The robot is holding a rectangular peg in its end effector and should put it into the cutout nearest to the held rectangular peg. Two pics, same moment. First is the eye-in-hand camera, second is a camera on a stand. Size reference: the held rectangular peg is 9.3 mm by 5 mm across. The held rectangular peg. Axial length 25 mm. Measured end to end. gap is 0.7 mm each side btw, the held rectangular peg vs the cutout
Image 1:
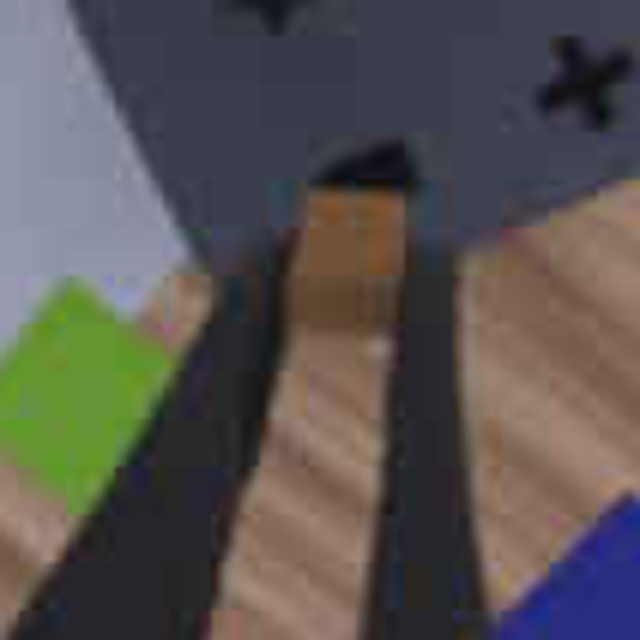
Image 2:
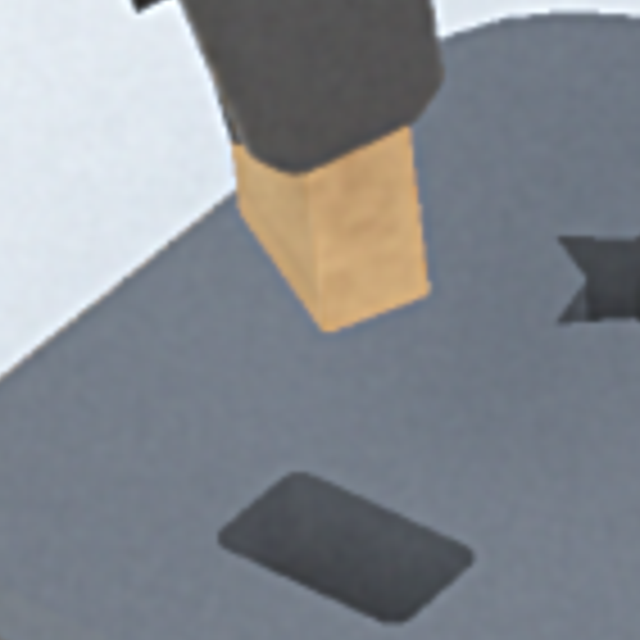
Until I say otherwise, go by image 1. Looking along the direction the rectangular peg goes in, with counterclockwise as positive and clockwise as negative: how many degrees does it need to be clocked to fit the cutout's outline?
28°
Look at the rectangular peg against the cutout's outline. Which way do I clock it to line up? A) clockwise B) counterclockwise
B
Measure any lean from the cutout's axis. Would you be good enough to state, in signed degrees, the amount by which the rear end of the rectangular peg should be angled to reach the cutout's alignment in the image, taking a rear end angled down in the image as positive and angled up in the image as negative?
-5°
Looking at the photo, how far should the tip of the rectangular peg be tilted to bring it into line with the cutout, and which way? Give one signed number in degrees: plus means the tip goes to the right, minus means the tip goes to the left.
2°
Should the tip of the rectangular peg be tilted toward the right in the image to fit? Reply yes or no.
yes
